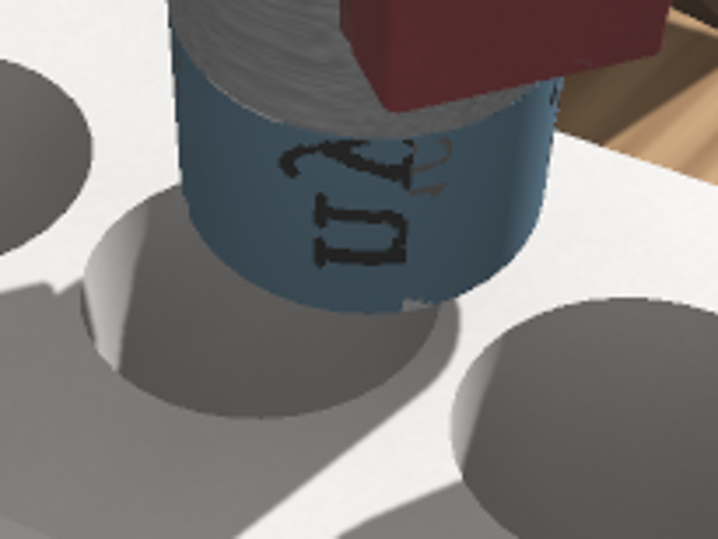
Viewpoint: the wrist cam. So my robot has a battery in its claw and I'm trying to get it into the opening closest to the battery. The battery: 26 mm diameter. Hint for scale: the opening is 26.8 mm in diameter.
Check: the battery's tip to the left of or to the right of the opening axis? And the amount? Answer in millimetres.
Right, 7.7 mm
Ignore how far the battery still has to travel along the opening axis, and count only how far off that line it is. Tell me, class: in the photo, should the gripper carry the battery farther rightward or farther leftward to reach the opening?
It should carry it farther leftward.
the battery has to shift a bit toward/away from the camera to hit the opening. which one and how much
toward, 2.3 mm
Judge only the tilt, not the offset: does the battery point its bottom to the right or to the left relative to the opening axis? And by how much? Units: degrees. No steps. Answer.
Left, 2°
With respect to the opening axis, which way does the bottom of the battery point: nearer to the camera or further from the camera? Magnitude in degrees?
Further, 6°
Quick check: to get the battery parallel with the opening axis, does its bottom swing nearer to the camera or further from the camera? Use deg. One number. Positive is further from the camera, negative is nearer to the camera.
-6
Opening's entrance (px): (261, 287)
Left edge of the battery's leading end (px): (180, 177)
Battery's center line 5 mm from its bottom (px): (365, 123)
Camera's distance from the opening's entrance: 14.4 cm
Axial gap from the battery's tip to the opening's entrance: 7.8 mm
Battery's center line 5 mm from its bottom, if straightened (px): (362, 118)
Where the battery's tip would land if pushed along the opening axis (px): (363, 263)
